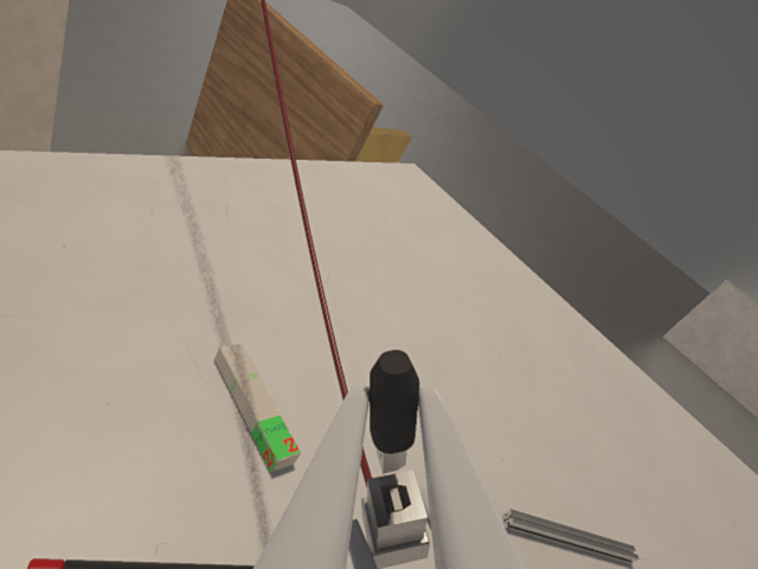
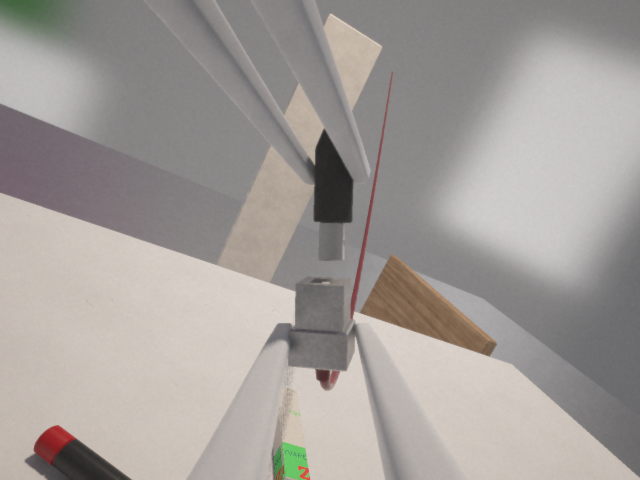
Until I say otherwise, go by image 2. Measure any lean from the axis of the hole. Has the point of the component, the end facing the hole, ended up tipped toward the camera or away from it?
Toward the camera
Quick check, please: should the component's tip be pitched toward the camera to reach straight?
No
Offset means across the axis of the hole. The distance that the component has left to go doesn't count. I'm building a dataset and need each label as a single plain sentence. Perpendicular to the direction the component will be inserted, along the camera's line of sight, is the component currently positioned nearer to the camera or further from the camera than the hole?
It is positioned further from the camera.
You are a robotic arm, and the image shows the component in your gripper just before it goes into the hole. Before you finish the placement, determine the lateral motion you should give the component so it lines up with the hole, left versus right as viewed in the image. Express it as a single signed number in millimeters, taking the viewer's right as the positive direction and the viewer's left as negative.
-2.1 mm
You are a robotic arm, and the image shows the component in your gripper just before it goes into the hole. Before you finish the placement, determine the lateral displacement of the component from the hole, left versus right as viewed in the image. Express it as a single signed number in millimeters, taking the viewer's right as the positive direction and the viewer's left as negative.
+2.1 mm
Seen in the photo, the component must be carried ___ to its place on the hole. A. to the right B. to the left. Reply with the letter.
B
